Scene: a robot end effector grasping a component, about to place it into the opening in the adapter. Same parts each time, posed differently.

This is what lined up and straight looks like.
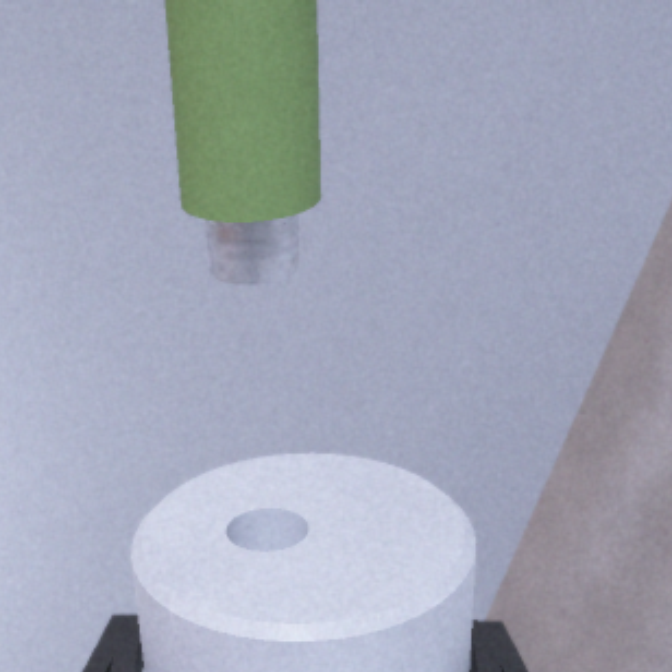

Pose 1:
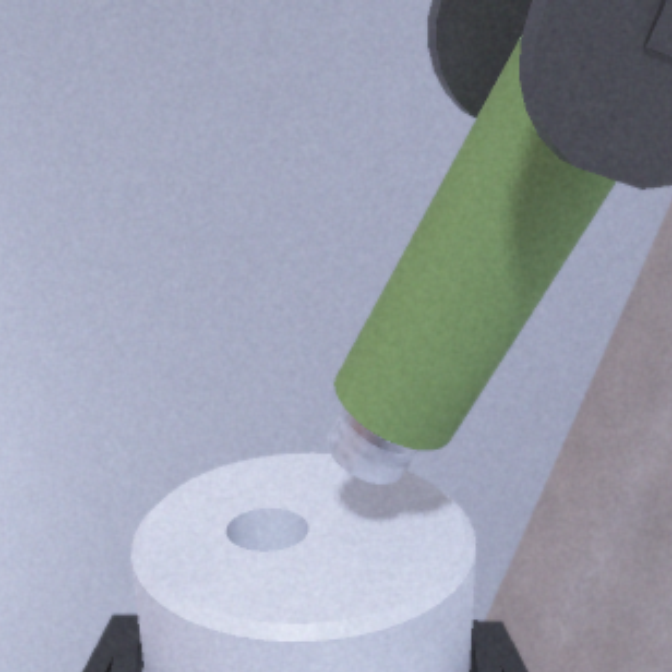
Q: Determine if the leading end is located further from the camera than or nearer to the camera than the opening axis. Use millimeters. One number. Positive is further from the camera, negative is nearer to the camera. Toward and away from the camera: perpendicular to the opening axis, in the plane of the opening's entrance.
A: -1.0
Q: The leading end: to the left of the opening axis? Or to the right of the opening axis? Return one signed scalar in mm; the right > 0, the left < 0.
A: 9.6
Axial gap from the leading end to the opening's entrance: 8.3 mm

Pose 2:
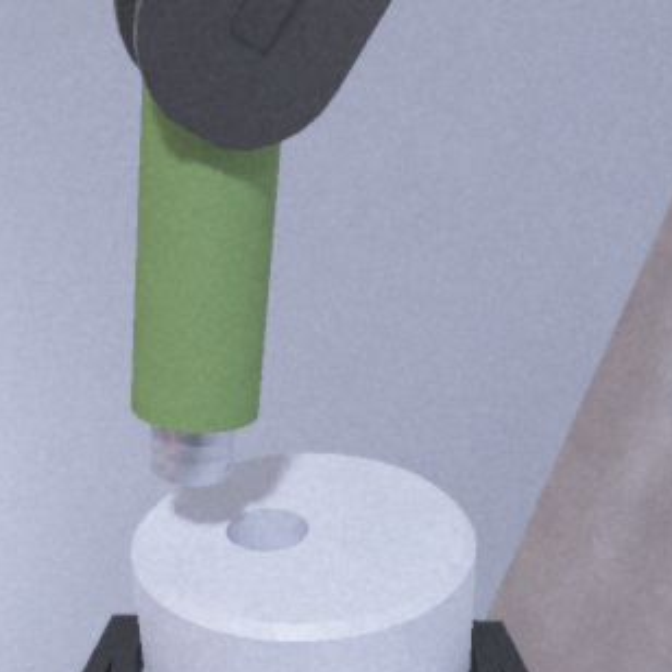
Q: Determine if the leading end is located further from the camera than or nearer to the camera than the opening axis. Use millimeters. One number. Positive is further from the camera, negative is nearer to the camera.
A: -0.5
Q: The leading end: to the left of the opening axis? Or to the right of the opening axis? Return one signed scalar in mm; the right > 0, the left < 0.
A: -7.1
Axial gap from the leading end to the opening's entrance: 7.6 mm

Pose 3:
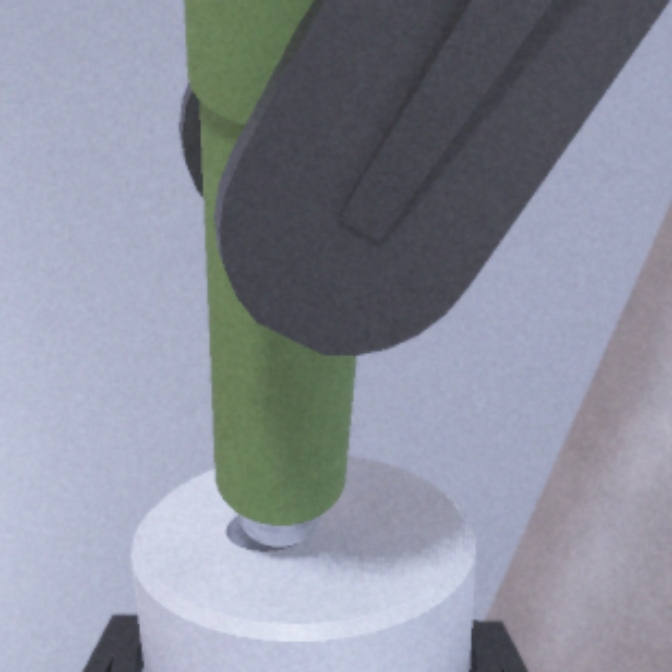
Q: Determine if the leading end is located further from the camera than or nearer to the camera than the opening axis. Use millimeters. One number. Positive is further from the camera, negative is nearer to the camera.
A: -3.1
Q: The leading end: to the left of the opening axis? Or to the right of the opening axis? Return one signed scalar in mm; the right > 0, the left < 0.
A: 1.2
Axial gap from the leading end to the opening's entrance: 3.5 mm

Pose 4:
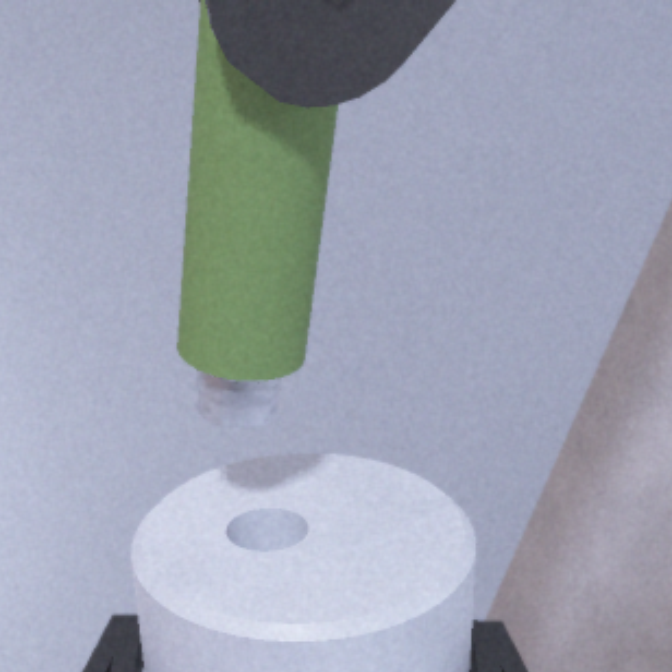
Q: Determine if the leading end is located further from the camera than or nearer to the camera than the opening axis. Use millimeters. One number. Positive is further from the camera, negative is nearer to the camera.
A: 2.6
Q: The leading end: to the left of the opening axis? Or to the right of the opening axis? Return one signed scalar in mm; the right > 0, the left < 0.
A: -2.5
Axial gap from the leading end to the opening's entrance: 12.2 mm

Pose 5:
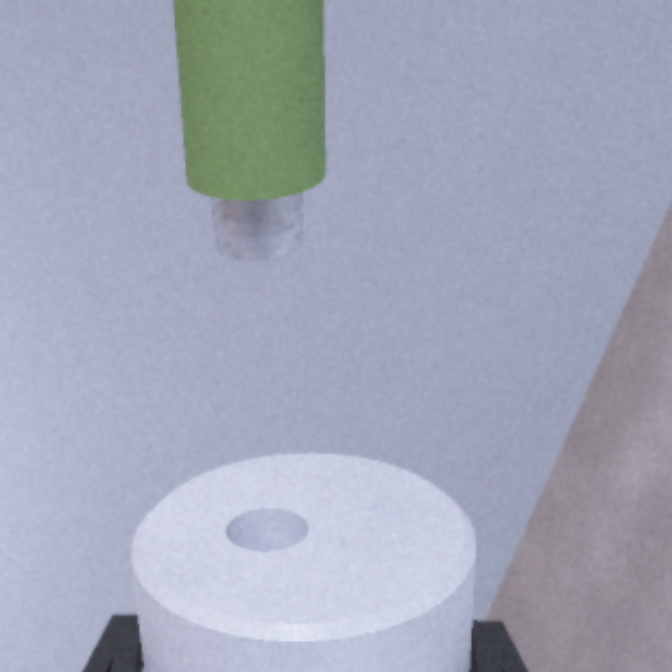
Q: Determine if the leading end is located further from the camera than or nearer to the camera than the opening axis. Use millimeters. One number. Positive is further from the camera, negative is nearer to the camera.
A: 2.1
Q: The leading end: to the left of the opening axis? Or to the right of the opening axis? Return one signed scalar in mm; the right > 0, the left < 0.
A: 0.5
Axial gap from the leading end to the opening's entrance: 28.5 mm
